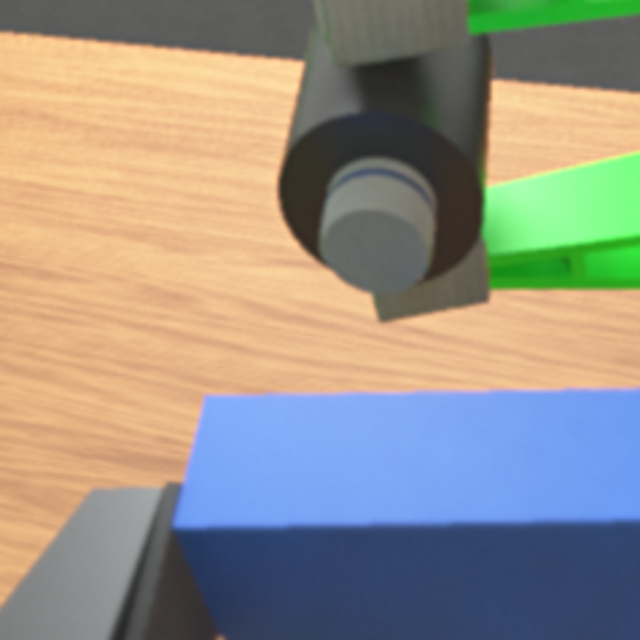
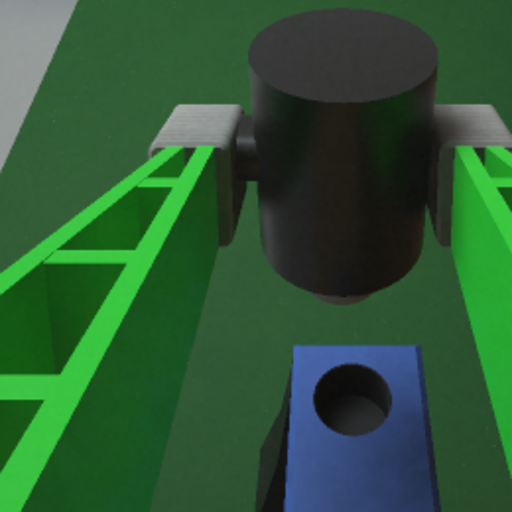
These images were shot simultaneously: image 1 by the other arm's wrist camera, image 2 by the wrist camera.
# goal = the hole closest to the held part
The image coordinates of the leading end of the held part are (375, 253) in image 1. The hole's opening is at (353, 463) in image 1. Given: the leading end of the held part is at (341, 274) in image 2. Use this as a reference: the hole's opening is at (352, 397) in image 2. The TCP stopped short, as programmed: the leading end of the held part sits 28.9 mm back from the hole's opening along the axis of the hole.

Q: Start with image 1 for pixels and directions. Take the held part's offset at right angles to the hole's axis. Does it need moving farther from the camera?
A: Yes.
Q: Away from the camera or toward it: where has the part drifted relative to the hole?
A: Toward it
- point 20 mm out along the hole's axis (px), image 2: (354, 316)
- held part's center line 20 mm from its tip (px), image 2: (342, 169)
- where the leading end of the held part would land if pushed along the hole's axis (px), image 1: (348, 449)
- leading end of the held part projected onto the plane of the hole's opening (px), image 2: (340, 396)
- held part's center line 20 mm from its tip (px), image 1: (390, 145)
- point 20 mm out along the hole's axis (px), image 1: (372, 322)
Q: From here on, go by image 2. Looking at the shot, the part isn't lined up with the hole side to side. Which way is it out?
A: Left
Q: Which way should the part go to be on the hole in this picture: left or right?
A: right
